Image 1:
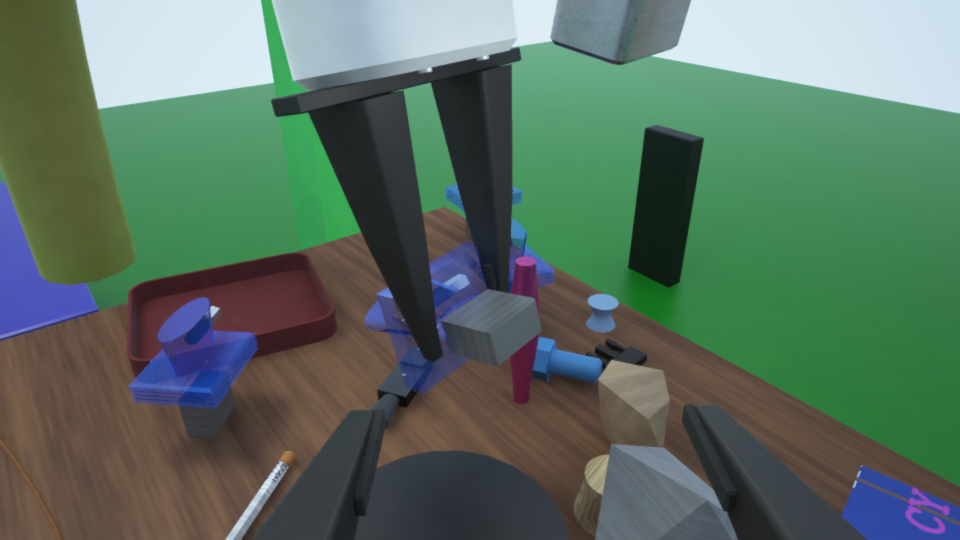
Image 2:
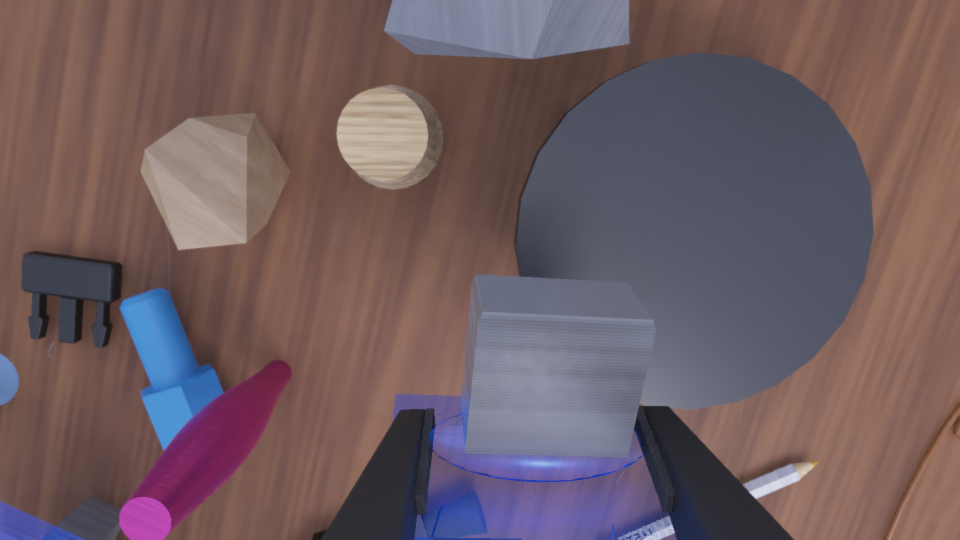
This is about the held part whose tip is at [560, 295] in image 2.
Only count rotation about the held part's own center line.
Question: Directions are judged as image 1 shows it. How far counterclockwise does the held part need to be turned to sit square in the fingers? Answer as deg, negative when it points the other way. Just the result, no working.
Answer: -4.4

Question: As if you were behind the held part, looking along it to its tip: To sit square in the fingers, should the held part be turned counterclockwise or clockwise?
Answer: Counterclockwise

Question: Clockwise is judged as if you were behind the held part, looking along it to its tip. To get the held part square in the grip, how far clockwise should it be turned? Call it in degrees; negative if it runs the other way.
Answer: -4.4
